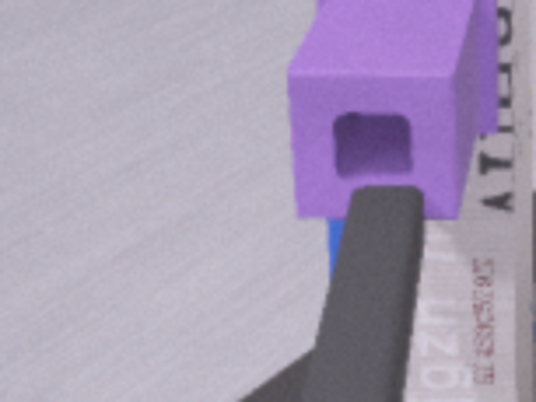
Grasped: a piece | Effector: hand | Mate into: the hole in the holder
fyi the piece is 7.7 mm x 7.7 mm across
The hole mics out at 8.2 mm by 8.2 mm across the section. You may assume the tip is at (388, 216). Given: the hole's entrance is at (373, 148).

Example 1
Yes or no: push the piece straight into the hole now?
No. Tilt the piece's back end 3° left, pivoting on its tip. Move the piece 0.0038 m left and 0.0069 m towards the camera. Then slide it straight in.
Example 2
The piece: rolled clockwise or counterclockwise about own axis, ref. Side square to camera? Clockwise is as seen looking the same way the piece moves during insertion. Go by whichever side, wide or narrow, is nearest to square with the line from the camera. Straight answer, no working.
Counterclockwise
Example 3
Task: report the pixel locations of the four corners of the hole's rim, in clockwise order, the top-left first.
(332, 112), (410, 113), (413, 183), (336, 182)
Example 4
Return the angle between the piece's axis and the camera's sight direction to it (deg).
29°
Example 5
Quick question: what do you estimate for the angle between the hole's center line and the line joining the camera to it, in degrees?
28°
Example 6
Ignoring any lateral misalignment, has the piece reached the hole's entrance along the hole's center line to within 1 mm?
Yes
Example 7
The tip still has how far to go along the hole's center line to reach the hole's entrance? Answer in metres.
0.0005 m
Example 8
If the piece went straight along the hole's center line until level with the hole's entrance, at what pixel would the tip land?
(389, 214)
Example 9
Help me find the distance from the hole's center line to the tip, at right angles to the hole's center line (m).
0.0079 m
